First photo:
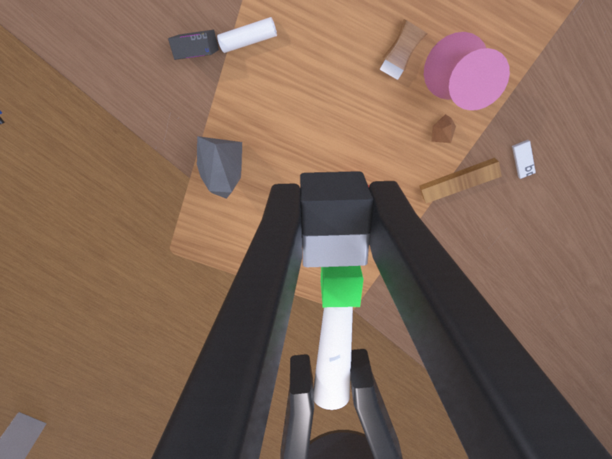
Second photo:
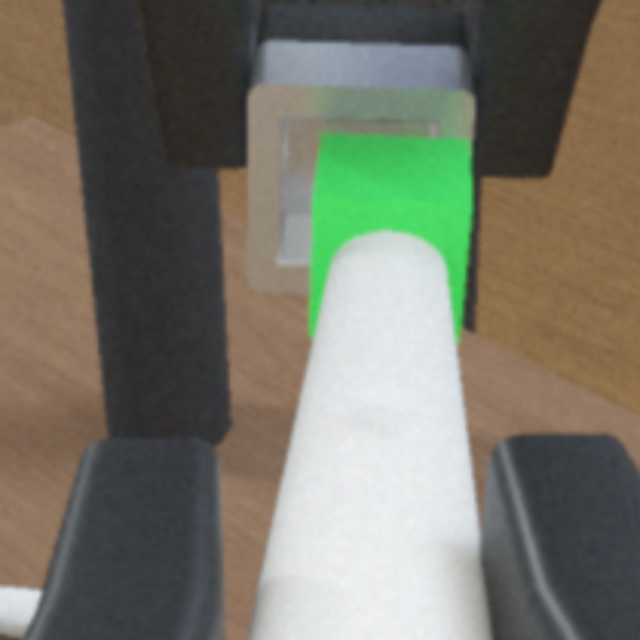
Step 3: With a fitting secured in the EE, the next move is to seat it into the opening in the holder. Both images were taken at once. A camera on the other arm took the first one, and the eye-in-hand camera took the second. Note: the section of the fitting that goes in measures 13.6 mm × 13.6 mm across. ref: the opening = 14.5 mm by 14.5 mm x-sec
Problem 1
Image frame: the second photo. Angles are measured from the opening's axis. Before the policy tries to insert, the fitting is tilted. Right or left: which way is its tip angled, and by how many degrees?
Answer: Right, 1.7 degrees
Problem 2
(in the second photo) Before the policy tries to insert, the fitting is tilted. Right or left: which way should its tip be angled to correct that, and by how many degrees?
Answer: Left, 1.7 degrees
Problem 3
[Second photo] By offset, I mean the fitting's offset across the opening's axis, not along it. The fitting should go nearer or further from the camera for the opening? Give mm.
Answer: Further, 2 mm.
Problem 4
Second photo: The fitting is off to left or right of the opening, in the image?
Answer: Right
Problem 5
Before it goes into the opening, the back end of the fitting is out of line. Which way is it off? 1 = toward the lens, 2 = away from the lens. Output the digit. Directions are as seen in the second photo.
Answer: 2
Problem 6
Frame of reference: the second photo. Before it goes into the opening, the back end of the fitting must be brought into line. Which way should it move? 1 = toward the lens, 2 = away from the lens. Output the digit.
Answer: 1
